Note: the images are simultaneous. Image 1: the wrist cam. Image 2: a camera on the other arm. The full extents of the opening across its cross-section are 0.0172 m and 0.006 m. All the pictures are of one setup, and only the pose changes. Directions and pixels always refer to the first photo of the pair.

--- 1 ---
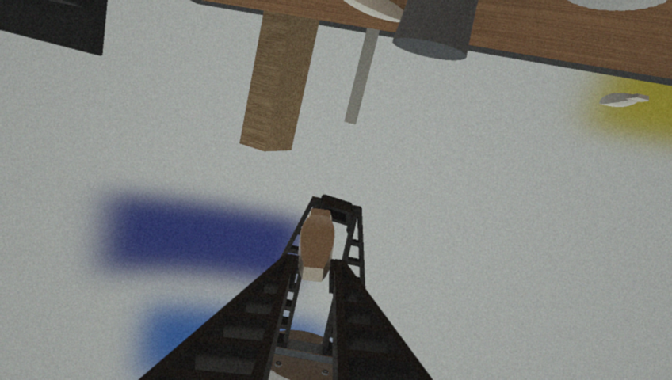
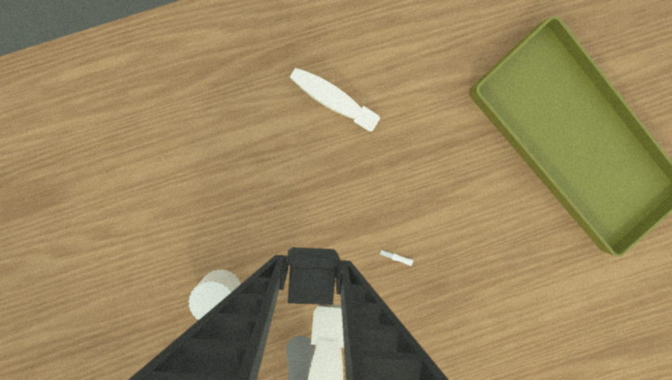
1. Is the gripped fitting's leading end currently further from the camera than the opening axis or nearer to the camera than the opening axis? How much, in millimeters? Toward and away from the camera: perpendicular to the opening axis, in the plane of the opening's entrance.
2.5 mm nearer

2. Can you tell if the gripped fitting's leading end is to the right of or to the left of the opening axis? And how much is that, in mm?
10.3 mm left

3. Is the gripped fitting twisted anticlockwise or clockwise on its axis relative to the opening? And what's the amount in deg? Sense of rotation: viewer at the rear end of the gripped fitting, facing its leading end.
11 degrees anticlockwise

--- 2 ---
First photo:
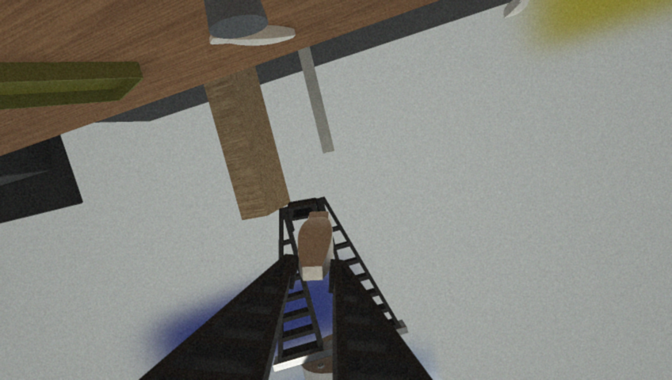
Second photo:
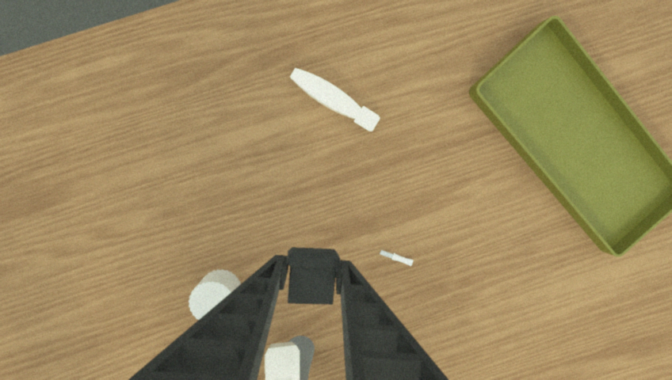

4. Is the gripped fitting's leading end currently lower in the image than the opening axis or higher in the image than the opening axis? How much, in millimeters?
2.7 mm higher

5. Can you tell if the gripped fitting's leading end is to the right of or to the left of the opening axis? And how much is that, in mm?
11.6 mm right

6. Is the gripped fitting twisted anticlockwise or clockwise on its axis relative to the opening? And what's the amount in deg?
7 degrees clockwise

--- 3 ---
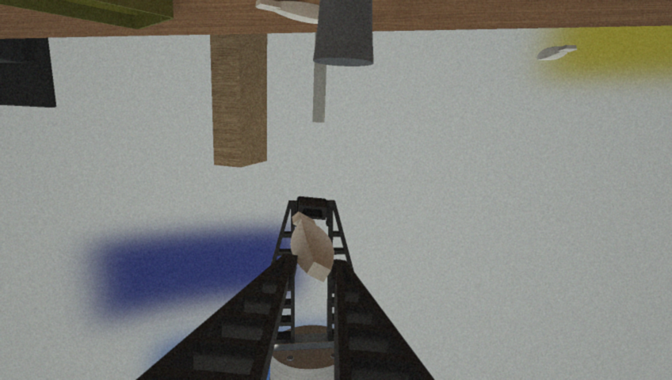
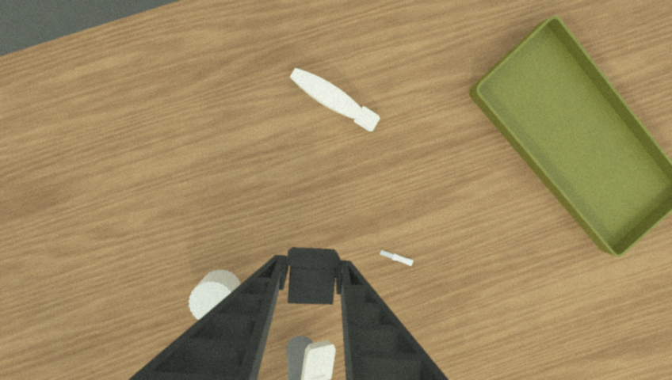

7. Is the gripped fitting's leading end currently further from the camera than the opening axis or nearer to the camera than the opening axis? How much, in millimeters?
3.8 mm nearer

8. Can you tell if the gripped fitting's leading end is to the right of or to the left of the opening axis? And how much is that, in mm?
6.2 mm left

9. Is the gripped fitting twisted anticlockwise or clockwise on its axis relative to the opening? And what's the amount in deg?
25 degrees clockwise

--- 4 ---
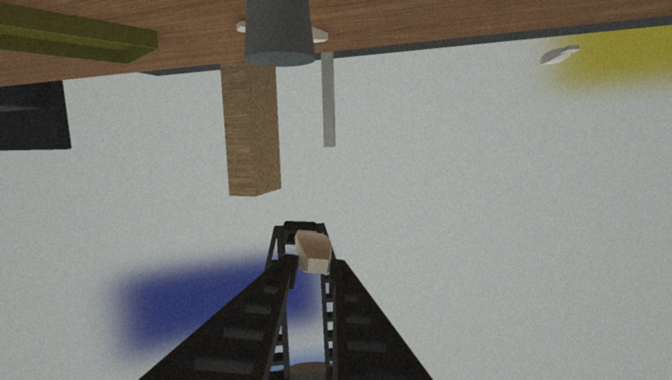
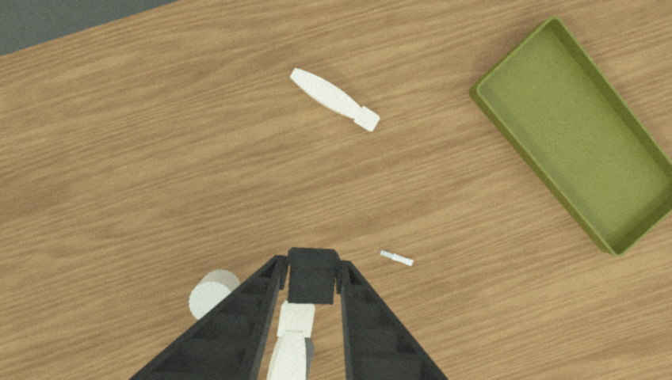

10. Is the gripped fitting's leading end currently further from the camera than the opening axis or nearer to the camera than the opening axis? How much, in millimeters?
3.8 mm nearer

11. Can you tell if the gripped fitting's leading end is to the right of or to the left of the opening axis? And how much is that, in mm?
5.0 mm right

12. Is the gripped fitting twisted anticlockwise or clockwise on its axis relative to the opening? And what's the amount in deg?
4 degrees clockwise
